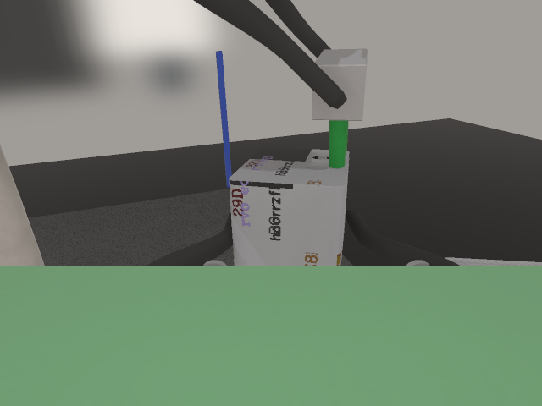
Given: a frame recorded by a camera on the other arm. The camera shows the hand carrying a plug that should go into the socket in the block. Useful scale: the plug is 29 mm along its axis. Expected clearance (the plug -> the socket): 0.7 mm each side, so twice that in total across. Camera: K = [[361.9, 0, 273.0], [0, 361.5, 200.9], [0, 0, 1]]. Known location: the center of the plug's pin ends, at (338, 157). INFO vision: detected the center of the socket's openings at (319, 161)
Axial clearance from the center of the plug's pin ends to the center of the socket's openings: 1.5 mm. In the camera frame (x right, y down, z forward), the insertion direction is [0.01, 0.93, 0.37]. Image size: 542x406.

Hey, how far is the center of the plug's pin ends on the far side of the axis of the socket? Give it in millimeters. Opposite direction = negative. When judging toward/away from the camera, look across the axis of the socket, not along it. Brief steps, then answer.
Tip at (338, 157), socket at (319, 161)
Gap along the axis ≈ 1.5 mm
Pushed straight in, it lands at (337, 161)
Its miss has a component of 0.1 px nearer to the camera
Scale that way ≈ 0.84 px/mm
Offset = 0.1 / 0.84 = 0.1 mm
=> -0.1
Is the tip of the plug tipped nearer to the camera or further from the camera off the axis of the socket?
further
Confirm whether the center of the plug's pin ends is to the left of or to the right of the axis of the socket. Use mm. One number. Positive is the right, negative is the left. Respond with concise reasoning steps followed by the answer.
Tip at (338, 157), socket at (319, 161)
Gap along the axis ≈ 1.5 mm
Pushed straight in, it lands at (337, 161)
Its miss has a component of 18.2 px to the right
Scale that way ≈ 3.24 px/mm
Offset = 18.2 / 3.24 = 5.6 mm
=> 5.6
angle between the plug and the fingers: 46°
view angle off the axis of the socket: 75°
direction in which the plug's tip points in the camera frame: [0.05, 0.86, 0.51]
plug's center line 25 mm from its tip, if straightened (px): (342, 71)
